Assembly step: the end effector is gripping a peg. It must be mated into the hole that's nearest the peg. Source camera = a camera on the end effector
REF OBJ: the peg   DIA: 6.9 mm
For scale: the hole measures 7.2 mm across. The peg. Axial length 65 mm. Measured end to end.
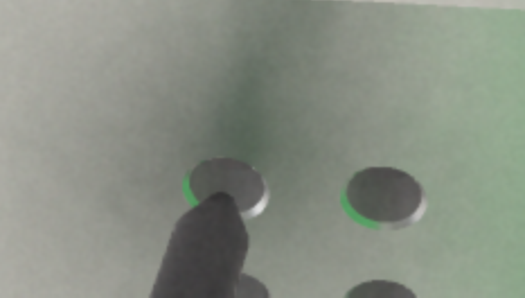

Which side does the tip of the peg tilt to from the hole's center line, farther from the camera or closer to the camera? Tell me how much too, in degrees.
Farther, 1 degree

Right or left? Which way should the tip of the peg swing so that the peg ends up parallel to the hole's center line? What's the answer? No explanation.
Left

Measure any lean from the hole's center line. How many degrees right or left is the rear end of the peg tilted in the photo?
2° left.
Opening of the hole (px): (225, 190)
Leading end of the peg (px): (222, 203)
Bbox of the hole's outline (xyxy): [187, 161, 263, 217]
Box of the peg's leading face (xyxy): [207, 192, 236, 213]
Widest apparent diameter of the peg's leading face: 29 px
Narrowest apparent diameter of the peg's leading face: 21 px
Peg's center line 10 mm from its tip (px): (195, 288)
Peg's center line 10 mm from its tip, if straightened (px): (199, 290)
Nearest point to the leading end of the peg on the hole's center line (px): (222, 203)
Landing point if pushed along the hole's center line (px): (225, 189)
